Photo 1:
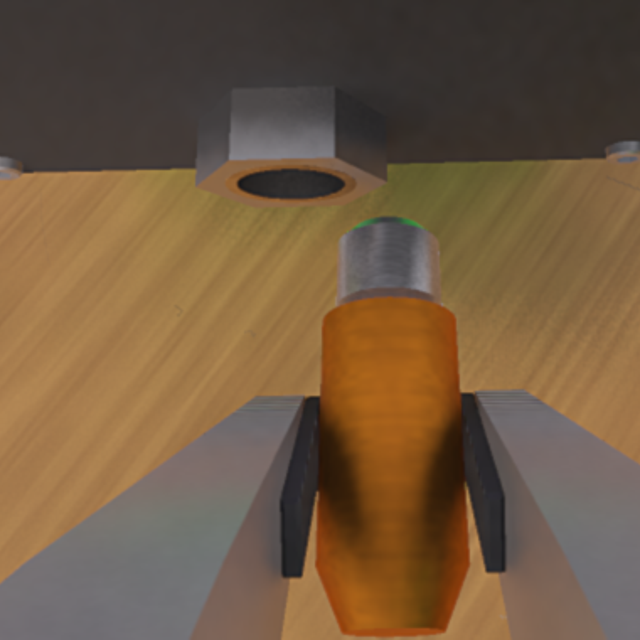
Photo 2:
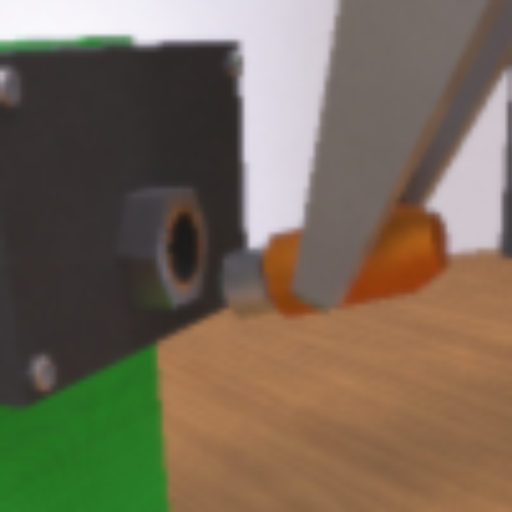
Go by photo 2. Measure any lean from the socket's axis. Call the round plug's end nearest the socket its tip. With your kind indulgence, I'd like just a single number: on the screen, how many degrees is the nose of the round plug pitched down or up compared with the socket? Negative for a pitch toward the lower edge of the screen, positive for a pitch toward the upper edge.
-13°

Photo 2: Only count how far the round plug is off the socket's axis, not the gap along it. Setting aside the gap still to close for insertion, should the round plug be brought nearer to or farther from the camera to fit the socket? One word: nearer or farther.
nearer

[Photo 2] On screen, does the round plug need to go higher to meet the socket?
Yes

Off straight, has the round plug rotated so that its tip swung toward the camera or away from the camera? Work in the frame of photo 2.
Away from the camera

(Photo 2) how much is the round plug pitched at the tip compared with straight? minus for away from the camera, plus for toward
-3°

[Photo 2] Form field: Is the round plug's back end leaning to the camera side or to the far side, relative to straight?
The back end leans 3° to the camera side.
